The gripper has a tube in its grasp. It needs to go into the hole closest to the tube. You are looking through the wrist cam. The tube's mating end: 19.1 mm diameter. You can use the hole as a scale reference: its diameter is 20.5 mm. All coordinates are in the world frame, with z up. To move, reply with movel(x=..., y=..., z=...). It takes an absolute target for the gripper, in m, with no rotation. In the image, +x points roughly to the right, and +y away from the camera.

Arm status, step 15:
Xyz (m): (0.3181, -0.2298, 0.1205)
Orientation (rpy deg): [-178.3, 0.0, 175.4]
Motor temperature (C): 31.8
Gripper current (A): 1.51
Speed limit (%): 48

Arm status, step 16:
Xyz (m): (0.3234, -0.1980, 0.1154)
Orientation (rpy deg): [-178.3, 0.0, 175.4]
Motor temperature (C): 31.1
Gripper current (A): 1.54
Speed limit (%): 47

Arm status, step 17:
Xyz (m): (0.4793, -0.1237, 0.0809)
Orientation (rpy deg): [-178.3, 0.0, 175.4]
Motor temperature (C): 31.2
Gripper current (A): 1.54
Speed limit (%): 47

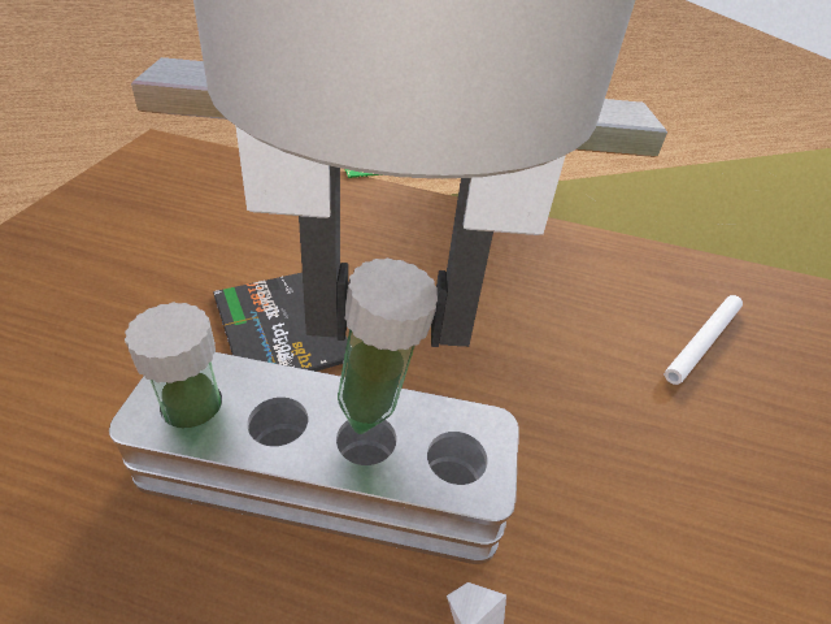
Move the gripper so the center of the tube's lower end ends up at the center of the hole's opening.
movel(x=0.4816, y=-0.1271, z=0.0795)
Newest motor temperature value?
31.2 C
